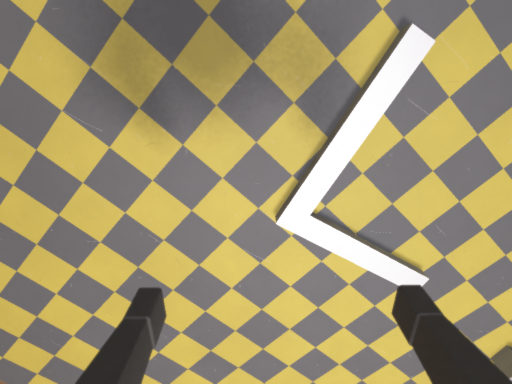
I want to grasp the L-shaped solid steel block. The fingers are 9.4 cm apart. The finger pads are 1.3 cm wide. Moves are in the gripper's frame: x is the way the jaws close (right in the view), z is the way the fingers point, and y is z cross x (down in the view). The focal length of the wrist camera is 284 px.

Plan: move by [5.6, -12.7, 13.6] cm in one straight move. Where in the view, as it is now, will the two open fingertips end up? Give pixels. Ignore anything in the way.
[280, 6] and [419, 5]

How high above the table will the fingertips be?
-1.7 cm

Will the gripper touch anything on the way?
Yes.

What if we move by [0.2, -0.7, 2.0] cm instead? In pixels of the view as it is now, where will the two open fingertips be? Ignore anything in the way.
[178, 257] and [380, 255]

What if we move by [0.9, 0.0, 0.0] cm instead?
[186, 302] and [415, 299]
